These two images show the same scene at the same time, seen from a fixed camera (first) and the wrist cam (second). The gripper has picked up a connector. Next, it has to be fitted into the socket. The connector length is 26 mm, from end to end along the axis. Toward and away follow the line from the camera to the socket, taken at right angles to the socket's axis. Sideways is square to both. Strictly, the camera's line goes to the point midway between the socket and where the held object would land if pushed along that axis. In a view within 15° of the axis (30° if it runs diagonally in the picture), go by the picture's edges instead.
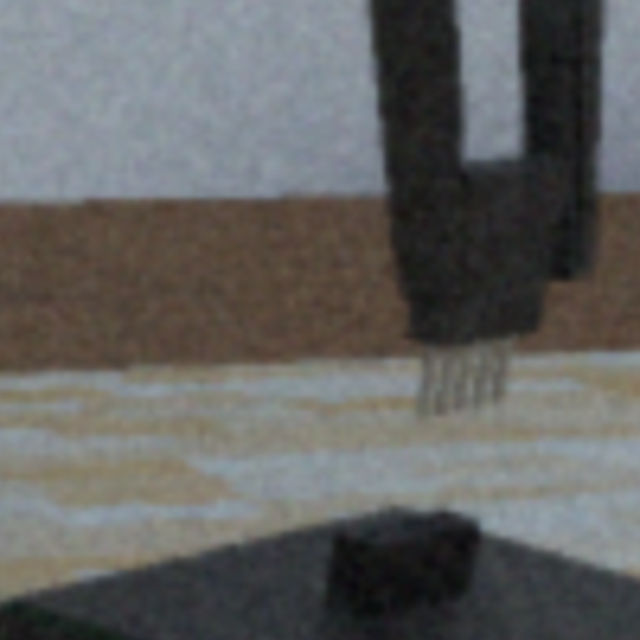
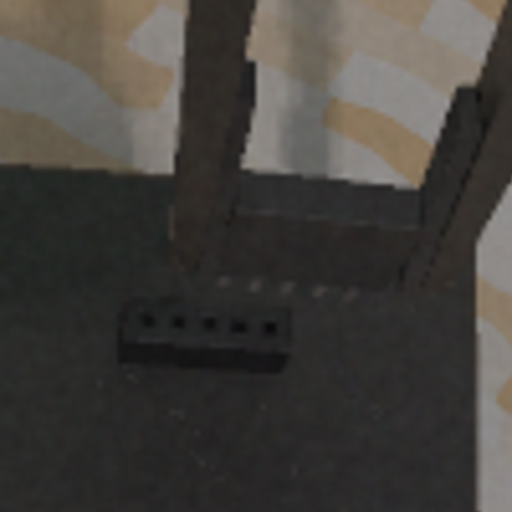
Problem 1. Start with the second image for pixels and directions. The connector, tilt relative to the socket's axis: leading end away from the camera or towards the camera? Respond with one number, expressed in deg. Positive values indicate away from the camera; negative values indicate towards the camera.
2
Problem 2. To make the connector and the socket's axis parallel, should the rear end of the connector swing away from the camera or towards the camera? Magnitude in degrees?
2 deg away
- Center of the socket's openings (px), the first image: (409, 525)
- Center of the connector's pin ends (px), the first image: (458, 410)
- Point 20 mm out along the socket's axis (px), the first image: (437, 336)
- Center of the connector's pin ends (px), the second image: (284, 289)
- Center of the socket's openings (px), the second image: (209, 323)
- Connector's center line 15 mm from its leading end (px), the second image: (309, 240)
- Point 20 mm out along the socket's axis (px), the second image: (233, 256)
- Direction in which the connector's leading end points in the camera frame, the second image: [-0.03, 0.14, 0.99]
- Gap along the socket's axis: 11 mm
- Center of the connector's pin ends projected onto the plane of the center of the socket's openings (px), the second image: (268, 325)
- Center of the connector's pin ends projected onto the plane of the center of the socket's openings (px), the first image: (442, 515)
